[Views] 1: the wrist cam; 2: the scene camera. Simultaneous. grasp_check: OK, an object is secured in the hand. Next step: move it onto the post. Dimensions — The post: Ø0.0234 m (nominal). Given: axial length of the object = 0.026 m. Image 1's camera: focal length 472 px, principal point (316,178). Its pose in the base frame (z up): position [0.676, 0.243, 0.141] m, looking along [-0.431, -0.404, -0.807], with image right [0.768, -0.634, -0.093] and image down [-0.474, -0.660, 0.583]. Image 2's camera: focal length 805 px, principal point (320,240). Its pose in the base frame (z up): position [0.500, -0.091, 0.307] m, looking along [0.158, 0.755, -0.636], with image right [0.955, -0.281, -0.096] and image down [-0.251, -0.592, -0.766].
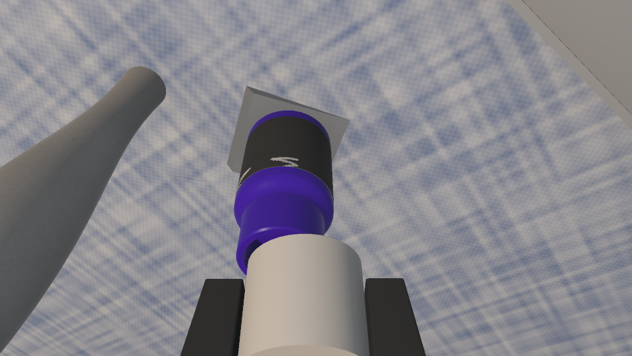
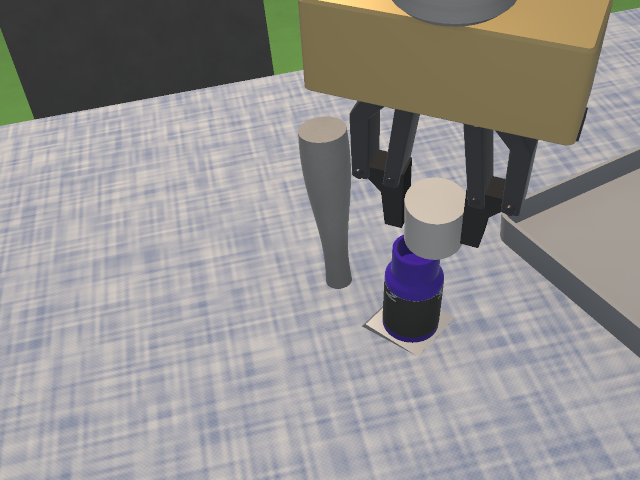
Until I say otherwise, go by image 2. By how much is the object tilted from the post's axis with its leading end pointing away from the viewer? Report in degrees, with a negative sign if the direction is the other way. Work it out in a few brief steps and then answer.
If it were straight, the object would be seen about 47° from end-on
It's seen about 39° from end-on
Its back end leans 47 - 39 = 8° toward the viewer, so its leading end points away from the viewer
Answer: 8
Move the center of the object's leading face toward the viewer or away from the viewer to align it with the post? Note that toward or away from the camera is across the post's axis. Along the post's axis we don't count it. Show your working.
Image 2: leading end at (433,236), post at (416,248)
Image 1: leading end at (304,267), post at (280,260)
Let g be the gap along the axis, d the offset away from image 2's camera, and s the offset to the right in image 2
s ≈ 7.4 mm
In image 2 it looks 6.2 mm out along the axis: 0.72 g + 0.69 d - 0.01 s = 6.2
In image 1 it looks 1.4 mm out along the axis: 0.74 g - 0.64 d - 0.22 s = 1.4
Solving: g = 6.3 mm, d = 2.5 mm
Answer: toward
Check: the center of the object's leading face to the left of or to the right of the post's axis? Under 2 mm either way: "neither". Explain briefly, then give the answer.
Leading end at (433,236), post at (416,248)
Gap along the axis ≈ 6.3 mm
Pushed straight on, it lands at (432,246)
Its miss has a component of 15.5 px to the right
Scale that way ≈ 2.1 px/mm
Offset = 15.5 / 2.1 = 7.4 mm
Answer: right
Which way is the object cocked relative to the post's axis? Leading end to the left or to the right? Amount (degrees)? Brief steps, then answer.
Leading end at (433,236)
20 mm back along its center line: (435,209)
If it were straight, that would be at (436,204)
The difference has a component of 1.2 px to the left
At about 2.21 px/mm, that's 1.2 / 2.21 = 0.5 mm
Its back end leans asin(0.5 / 20) = 1° that way, so its leading end points to the right
Answer: right, 1°
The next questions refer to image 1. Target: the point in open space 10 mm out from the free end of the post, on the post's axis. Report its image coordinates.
(278,290)
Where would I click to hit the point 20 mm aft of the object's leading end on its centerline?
(304,345)
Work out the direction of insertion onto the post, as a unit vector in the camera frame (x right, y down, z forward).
[0.00, -0.61, 0.79]
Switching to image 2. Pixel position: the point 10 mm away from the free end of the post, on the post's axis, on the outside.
(418,233)
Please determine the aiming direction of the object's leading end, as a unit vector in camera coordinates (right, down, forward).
[0.07, 0.62, 0.78]
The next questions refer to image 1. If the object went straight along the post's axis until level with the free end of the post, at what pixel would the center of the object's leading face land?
(305,248)
